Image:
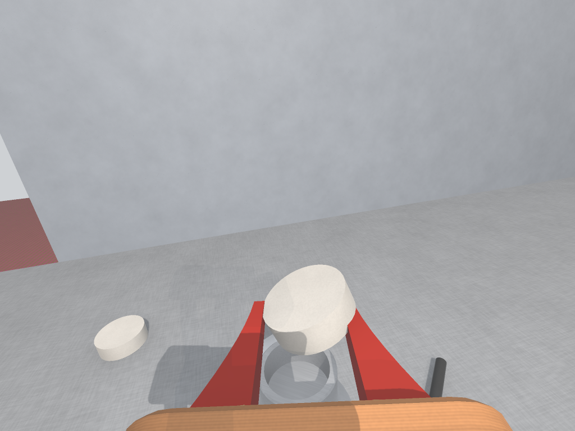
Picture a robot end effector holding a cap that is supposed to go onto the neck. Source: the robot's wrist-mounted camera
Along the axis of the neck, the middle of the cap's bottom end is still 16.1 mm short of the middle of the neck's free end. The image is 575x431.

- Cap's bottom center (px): [314, 316]
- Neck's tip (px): [296, 366]
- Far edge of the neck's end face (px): [296, 336]
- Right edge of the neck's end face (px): [335, 364]
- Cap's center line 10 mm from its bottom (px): [306, 301]
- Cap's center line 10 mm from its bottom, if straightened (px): [313, 299]
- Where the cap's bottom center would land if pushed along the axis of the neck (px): [315, 341]
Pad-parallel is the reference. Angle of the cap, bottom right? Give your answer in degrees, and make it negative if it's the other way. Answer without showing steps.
21
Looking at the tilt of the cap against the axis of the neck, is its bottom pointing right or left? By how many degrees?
Right, 21°
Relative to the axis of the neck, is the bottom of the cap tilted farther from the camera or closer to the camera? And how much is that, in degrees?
Farther, 2°
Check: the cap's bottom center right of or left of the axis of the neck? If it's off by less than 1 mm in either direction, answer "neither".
Right
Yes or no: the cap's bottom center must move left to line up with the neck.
Yes
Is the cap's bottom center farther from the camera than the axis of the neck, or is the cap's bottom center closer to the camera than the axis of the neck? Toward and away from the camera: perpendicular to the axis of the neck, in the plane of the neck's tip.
Farther
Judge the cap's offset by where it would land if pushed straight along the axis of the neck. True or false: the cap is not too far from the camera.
False
